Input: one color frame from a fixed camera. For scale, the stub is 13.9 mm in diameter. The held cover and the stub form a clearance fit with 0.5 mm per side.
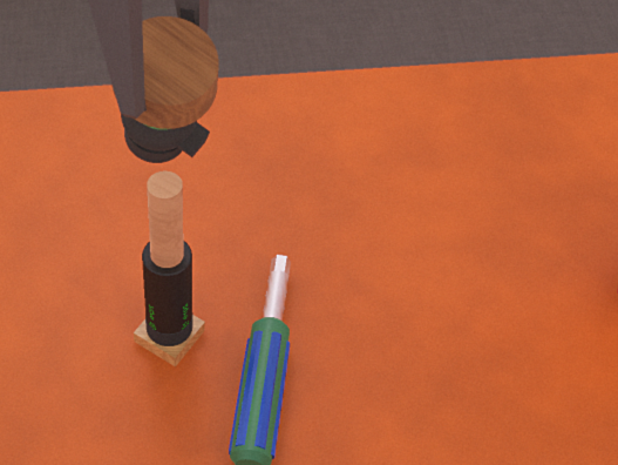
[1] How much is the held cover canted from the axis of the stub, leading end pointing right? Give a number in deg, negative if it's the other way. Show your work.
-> Leading end at (155, 134)
50 mm back along its center line: (167, 67)
If it were straight, that would be at (151, 32)
The difference has a component of 14.0 px right
At about 3.06 px/mm, that's 14.0 / 3.06 = 4.6 mm
Its tail end leans asin(4.6 / 50) = 5° that way, so its leading end points left
So: -5
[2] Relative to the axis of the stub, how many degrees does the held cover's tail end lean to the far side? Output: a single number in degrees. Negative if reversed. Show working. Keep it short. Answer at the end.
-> Leading end at (155, 134)
50 mm back along its center line: (167, 67)
If it were straight, that would be at (151, 32)
The difference has a component of 30.5 px to the near side
At about 2.1 px/mm, that's 30.5 / 2.1 = 14.5 mm
Its tail end leans asin(14.5 / 50) = 17° that way, so its leading end points to the far side
So: -17
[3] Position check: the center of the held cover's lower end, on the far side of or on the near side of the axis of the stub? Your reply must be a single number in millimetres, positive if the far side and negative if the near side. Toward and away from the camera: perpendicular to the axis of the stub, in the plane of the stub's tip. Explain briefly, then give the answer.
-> Leading end at (155, 134), stub at (164, 184)
Gap along the axis ≈ 30.1 mm
Pushed straight on, it lands at (158, 187)
Its miss has a component of 2.6 px to the near side
Scale that way ≈ 1.97 px/mm
Offset = 2.6 / 1.97 = 1.3 mm
So: -1.3
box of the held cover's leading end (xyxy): [124, 106, 187, 163]
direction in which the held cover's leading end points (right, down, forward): [-0.16, 0.39, 0.91]
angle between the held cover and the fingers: 34°
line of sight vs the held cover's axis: 26°
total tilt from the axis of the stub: 18°
